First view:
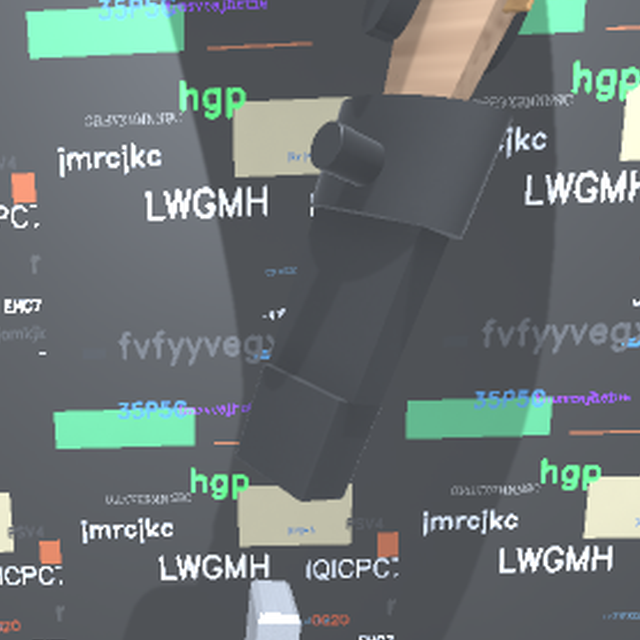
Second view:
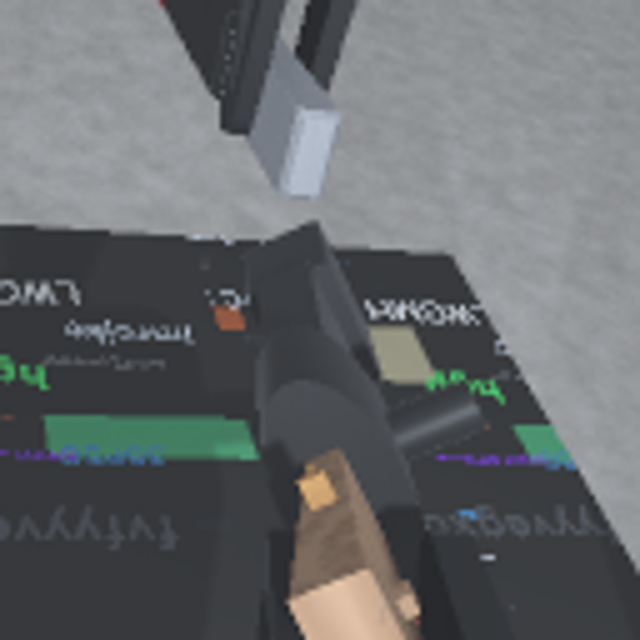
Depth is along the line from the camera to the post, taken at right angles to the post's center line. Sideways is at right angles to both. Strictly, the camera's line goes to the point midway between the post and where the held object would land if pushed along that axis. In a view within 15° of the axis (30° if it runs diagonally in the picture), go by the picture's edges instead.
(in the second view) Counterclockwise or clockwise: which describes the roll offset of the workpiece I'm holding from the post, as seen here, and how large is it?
Counterclockwise, 36°.
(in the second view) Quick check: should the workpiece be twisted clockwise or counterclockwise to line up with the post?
clockwise
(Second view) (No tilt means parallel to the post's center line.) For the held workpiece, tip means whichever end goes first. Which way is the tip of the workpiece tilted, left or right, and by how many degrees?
Right, 5 degrees
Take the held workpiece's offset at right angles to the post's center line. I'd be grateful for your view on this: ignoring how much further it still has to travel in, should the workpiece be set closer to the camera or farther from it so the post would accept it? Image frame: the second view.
closer
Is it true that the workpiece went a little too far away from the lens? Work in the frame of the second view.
Yes
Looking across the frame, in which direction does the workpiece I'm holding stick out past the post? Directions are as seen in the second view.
To the left.
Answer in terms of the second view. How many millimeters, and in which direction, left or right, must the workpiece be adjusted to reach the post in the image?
10.9 mm, right
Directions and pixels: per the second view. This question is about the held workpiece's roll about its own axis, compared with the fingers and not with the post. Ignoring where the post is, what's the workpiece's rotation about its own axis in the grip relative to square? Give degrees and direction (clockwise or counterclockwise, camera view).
27° counterclockwise
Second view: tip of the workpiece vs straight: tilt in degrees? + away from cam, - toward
+12°
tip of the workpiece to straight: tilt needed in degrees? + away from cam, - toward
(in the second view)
-12°
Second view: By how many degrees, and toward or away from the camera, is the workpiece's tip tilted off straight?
12 degrees, away from the camera.
